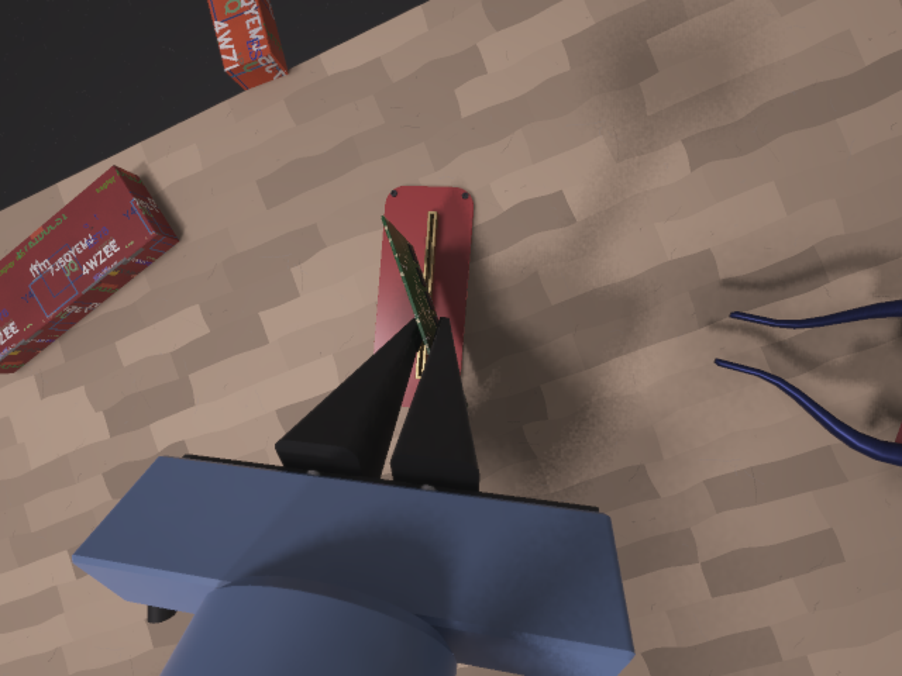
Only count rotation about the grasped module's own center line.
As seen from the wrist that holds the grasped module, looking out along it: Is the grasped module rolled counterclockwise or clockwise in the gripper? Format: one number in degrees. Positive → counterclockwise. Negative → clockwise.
+24
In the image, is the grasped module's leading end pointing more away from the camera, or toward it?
Away
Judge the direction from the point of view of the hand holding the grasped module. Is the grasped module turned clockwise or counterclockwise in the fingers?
Counterclockwise
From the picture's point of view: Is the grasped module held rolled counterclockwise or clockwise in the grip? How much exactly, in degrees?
Counterclockwise, 24°
